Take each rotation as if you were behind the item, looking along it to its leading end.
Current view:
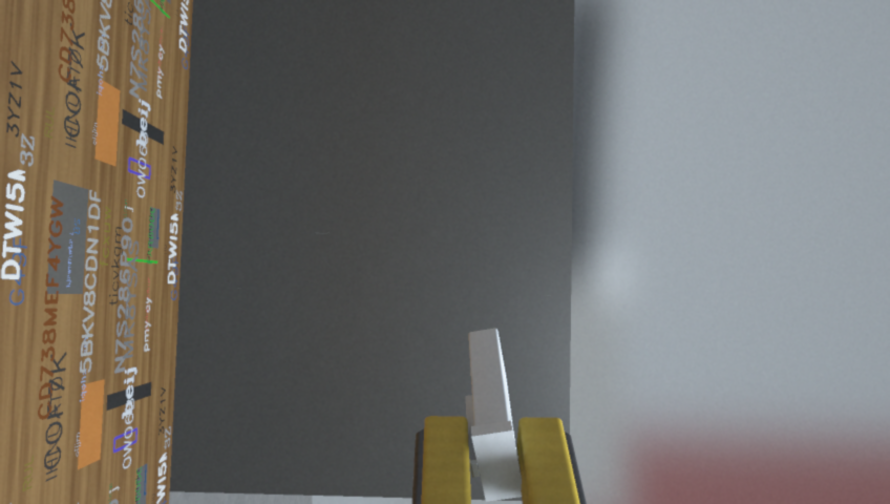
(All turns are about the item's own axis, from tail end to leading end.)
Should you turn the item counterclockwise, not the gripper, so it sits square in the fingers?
no
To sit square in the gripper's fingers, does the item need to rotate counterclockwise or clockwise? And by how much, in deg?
clockwise, 12°
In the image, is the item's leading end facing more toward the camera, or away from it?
away
